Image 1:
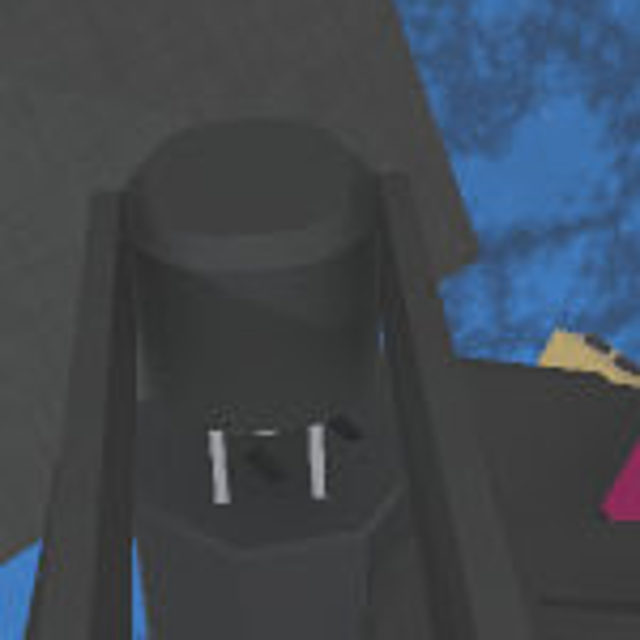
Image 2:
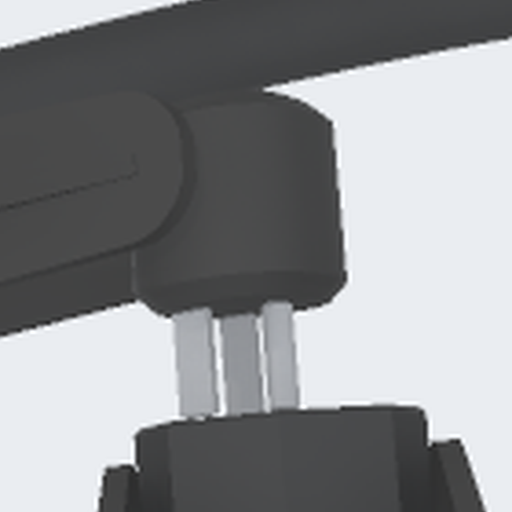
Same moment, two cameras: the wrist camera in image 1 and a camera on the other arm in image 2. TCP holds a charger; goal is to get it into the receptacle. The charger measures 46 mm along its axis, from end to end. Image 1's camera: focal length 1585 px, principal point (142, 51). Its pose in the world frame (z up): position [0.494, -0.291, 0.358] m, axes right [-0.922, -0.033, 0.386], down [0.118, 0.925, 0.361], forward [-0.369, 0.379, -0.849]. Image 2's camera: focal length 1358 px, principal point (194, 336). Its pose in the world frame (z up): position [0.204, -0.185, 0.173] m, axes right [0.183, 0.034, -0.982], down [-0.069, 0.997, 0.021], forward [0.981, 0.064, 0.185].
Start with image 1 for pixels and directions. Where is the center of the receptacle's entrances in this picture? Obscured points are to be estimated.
(281, 422)
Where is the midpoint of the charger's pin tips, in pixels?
(267, 456)
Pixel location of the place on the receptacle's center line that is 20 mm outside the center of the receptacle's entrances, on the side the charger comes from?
(274, 310)
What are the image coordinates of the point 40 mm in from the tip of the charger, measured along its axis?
(250, 216)
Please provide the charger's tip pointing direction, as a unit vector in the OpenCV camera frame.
[0.09, 0.86, 0.50]
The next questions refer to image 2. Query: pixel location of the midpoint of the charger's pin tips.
(251, 414)
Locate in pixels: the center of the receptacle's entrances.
(287, 416)
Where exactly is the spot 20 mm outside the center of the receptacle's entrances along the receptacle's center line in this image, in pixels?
(275, 281)
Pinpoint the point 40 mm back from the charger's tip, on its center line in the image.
(230, 155)
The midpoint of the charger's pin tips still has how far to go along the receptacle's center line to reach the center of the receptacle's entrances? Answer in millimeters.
1.1 mm
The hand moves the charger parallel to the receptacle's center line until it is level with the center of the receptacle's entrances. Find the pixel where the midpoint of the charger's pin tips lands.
(252, 420)
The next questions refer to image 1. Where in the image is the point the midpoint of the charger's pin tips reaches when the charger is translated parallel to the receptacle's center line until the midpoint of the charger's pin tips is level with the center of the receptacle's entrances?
(268, 462)
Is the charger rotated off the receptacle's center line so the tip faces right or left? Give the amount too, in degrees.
0.0 deg
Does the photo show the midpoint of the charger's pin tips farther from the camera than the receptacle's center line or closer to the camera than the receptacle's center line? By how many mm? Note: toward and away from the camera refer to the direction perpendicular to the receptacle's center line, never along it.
closer, 7.5 mm
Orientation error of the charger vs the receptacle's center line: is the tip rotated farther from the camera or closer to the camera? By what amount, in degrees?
0.0 deg
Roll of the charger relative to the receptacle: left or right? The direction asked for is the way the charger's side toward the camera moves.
left
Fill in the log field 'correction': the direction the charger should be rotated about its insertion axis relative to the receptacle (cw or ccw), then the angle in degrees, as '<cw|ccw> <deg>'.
ccw 31.4
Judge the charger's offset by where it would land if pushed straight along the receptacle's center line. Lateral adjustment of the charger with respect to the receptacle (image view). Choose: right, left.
Right
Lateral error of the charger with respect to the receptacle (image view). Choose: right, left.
Left
